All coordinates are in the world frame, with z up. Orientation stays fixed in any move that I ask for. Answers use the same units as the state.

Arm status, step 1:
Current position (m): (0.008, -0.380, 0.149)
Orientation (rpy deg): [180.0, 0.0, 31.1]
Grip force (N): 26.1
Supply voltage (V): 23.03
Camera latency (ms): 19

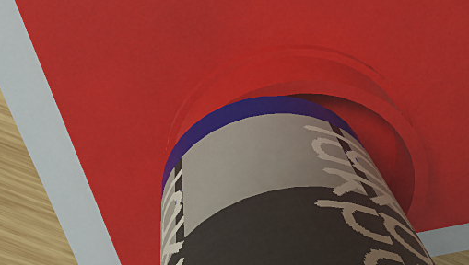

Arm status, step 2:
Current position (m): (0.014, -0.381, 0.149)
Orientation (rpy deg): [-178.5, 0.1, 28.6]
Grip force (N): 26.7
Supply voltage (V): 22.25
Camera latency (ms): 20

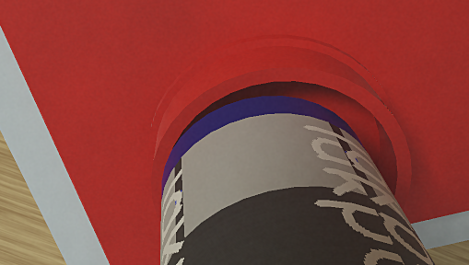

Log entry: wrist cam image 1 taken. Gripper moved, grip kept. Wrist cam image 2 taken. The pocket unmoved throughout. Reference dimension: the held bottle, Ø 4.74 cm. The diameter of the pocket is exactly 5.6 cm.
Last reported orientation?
[-178.5, 0.1, 28.6]
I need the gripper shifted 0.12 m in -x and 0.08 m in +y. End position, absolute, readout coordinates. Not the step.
(-0.106, -0.301, 0.149)
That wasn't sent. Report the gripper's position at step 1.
(0.008, -0.380, 0.149)
